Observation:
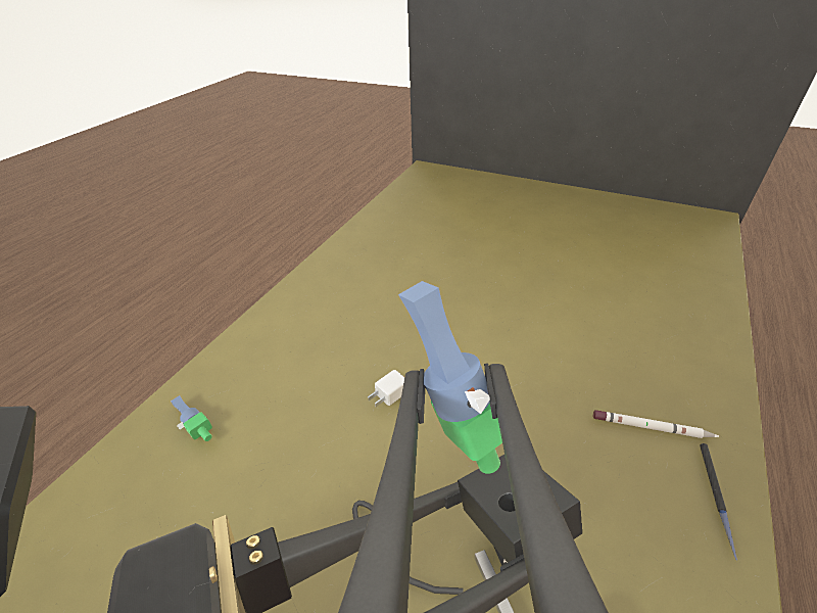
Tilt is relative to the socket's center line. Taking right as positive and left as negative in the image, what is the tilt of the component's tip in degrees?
9°

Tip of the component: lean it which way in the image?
Left

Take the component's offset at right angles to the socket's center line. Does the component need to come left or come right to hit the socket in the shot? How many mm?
Right, 5.3 mm

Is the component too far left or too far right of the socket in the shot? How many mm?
Left, 5.3 mm

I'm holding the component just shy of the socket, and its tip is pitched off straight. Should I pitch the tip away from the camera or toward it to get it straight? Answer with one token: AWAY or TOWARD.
TOWARD

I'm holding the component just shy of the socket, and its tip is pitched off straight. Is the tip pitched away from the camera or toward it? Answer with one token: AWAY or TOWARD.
AWAY
